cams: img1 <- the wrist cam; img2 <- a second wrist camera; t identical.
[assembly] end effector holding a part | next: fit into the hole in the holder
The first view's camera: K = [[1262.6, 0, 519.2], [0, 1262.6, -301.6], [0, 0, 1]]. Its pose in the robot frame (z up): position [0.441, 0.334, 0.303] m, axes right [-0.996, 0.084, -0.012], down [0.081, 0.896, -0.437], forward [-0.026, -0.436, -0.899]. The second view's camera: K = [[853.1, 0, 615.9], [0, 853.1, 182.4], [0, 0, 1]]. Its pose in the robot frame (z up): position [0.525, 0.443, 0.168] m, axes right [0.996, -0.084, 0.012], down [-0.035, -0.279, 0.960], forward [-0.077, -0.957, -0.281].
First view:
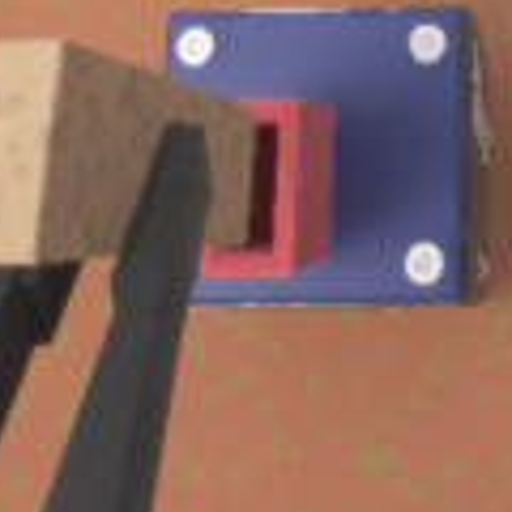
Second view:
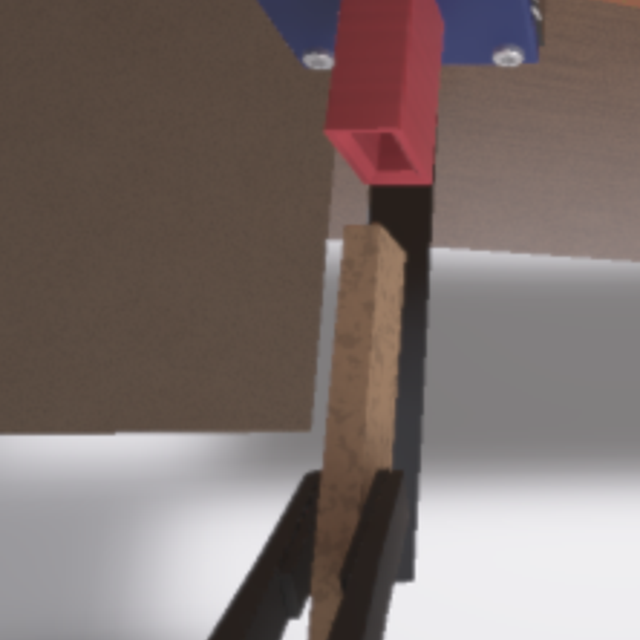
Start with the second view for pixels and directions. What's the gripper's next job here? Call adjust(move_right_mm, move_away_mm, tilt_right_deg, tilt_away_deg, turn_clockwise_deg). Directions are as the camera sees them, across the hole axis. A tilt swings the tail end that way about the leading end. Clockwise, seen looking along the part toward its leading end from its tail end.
adjust(-0.4, -1.5, -1, -2, -1)
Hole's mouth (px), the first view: [251, 186]
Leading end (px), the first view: [230, 175]
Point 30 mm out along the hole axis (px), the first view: [193, 192]
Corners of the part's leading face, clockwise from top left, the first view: [214, 108], [256, 108], [246, 243], [202, 243]
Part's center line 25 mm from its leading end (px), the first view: [174, 168]
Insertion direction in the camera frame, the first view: [0.01, 0.34, 0.94]
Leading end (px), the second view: [376, 238]
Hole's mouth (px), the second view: [381, 159]
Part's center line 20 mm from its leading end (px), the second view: [366, 368]
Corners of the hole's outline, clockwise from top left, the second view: [346, 137], [387, 136], [413, 178], [375, 179]
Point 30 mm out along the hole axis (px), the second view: [362, 346]
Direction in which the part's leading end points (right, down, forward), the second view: [-0.02, -0.94, 0.34]
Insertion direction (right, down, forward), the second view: [-0.01, -0.93, 0.38]
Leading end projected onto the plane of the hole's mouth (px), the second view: [383, 162]
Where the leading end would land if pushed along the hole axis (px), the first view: [252, 174]
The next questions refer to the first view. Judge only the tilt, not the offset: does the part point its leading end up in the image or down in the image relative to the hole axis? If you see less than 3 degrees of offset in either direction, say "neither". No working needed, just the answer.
neither
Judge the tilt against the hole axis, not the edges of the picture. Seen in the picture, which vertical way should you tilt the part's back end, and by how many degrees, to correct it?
Down, 2°
